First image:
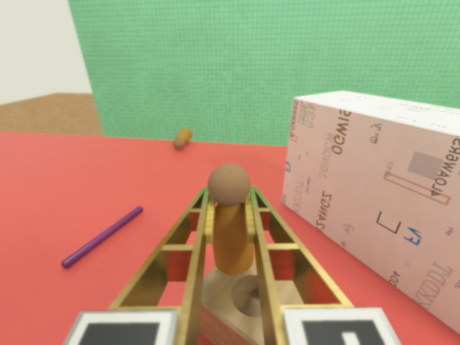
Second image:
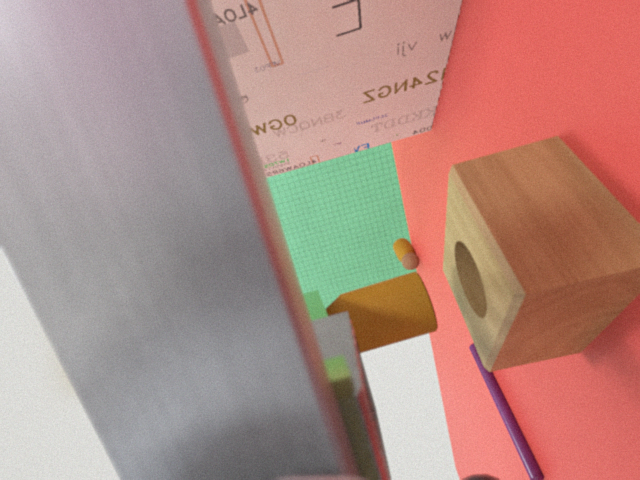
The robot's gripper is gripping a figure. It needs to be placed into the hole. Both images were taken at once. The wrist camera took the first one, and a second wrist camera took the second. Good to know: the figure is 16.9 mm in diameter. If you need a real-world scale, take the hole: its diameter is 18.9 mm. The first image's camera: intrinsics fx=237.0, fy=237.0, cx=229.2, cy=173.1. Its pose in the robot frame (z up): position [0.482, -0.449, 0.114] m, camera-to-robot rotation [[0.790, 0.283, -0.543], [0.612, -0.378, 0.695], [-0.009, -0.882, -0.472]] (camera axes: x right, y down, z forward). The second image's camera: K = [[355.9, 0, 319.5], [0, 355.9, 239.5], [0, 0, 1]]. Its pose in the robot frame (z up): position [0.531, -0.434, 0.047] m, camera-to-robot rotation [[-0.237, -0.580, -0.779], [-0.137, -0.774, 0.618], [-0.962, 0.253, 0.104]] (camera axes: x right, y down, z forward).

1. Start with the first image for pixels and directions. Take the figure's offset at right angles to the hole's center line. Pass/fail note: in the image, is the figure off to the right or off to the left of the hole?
Off to the left
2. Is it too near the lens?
No
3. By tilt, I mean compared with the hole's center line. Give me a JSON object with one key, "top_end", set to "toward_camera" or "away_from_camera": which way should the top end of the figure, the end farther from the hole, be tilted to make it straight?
{"top_end": "away_from_camera"}
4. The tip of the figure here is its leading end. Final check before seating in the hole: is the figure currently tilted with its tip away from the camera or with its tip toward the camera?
It is tilted with its tip 2° away from the camera.
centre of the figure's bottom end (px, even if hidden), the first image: (233, 258)
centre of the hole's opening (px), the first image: (253, 294)
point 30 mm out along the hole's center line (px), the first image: (257, 239)
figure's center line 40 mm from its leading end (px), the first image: (228, 179)
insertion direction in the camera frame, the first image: [0.01, 0.88, 0.47]
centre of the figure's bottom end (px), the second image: (426, 300)
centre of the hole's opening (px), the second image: (469, 278)
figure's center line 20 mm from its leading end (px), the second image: (356, 321)
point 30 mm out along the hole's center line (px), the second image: (347, 308)
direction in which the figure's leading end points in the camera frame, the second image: [0.95, -0.31, -0.08]
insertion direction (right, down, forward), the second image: [0.96, -0.25, -0.10]
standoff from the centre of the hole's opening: 9.3 mm
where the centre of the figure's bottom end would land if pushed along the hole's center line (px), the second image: (460, 292)
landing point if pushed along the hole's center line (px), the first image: (233, 273)
